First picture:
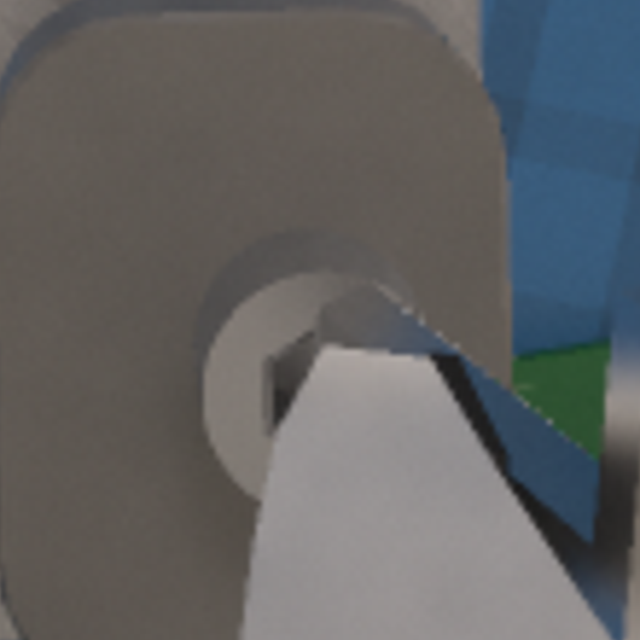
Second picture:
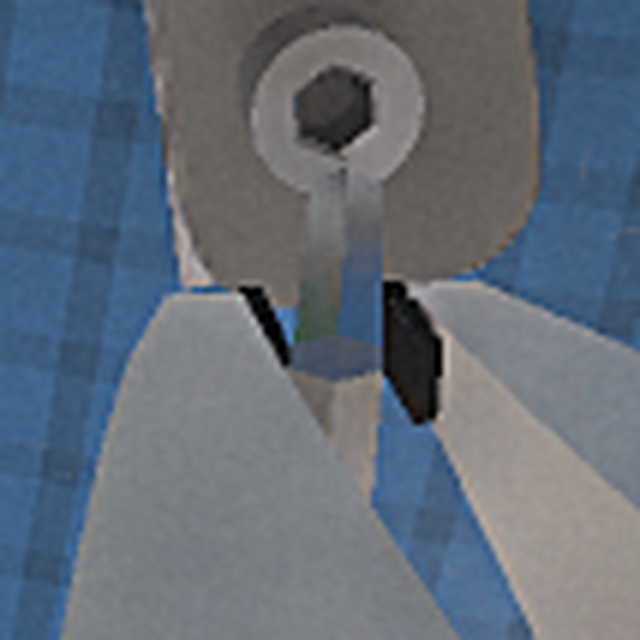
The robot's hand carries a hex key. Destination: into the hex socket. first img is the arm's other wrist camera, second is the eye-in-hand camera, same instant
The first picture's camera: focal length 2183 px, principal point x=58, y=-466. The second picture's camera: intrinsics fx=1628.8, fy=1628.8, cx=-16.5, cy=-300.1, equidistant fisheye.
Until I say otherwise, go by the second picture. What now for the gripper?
Tilt the hex key's rear end 13° right and 3° toward the top of the picture, pivoting on its leading end. Roll it 8° counterclockwise, as seen from its rear end. Shift the hex key 0.6 mm right and 6.6 mm toward the top of the picture. Then slide it straight in.
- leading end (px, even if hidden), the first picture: x=359, y=337
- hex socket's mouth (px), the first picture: x=325, y=395
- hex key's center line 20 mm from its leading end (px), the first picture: x=490, y=449
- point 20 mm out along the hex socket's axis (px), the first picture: x=366, y=520
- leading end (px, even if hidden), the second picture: x=345, y=200
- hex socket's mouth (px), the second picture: x=338, y=112
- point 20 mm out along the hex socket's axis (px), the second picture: x=388, y=175
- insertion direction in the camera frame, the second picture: [0.00, -0.02, 1.00]
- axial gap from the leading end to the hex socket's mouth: 7.2 mm
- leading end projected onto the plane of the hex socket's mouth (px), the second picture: x=329, y=177
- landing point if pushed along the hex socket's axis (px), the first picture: x=345, y=301
